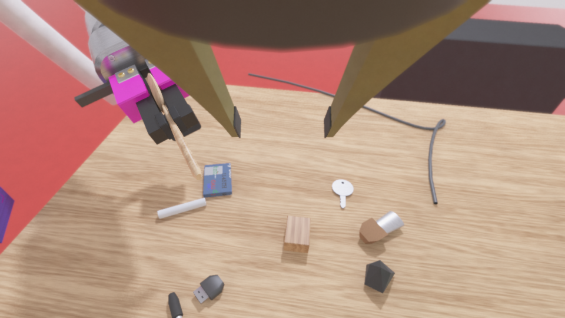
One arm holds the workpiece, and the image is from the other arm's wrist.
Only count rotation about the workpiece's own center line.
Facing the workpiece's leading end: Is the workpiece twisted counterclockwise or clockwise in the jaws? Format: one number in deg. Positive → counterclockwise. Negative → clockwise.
-15
